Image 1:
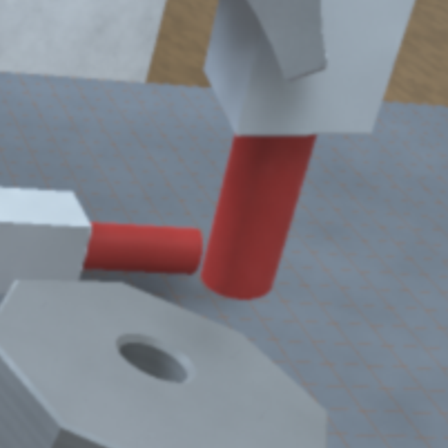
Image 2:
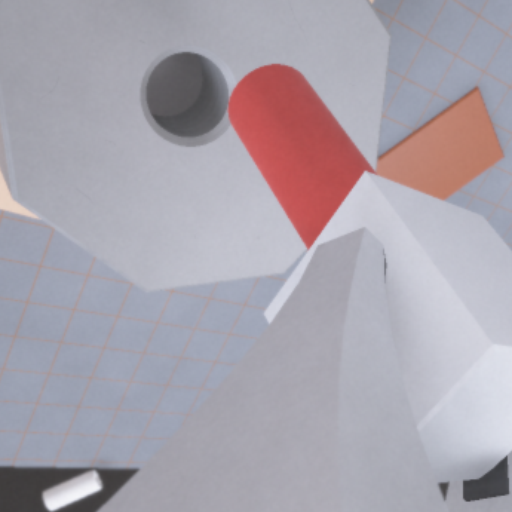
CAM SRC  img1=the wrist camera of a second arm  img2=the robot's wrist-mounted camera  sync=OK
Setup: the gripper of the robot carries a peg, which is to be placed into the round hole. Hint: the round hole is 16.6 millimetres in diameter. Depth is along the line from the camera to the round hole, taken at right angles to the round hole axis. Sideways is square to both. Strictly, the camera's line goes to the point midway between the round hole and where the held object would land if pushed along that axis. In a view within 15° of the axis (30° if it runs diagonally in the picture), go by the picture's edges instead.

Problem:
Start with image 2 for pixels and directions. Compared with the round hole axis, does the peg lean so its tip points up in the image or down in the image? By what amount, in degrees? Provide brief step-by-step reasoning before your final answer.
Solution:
Tip at (270, 104)
50 mm back along its center line: (405, 303)
If it were straight, that would be at (428, 205)
The difference has a component of 101.2 px down in the image
At about 6.65 px/mm, that's 101.2 / 6.65 = 15.2 mm
Its tail end leans asin(15.2 / 50) = 18° that way, so its tip points up in the image
Answer: Up, 18°
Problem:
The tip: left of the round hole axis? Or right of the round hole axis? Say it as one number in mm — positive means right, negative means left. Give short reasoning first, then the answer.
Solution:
Tip at (270, 104), round hole at (191, 97)
Gap along the axis ≈ 24.7 mm
Pushed straight in, it lands at (221, 73)
Its miss has a component of 33.6 px right
Scale that way ≈ 4.93 px/mm
Offset = 33.6 / 4.93 = 6.8 mm
Answer: 6.8
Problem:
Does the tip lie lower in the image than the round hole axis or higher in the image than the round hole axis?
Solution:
Higher
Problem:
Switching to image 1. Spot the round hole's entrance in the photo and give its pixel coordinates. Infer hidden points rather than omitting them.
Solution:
(156, 357)
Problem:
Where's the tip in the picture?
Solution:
(236, 278)
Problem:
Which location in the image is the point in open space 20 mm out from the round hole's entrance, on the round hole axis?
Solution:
(194, 282)
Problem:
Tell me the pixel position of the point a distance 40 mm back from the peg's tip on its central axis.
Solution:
(282, 107)
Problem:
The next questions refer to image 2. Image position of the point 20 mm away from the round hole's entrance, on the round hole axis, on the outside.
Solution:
(226, 125)
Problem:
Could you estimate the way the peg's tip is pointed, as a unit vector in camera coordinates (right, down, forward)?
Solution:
[-0.48, -0.72, 0.50]
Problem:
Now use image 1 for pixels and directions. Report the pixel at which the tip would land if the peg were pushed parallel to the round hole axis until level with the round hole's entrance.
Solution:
(187, 372)
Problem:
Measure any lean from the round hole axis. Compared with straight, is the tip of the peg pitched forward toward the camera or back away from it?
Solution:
The tip is pitched back away from the camera.
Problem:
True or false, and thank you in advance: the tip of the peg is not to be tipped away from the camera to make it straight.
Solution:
True
